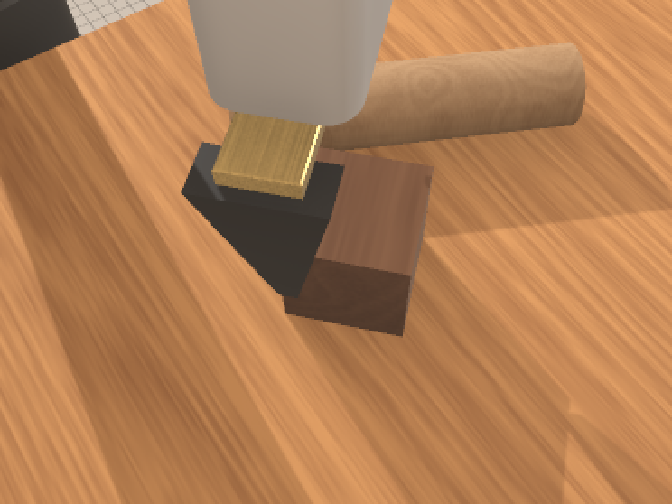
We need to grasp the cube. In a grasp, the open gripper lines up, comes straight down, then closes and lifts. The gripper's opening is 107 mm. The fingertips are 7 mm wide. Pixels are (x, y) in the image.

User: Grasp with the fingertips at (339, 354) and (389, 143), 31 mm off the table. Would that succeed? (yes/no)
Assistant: yes
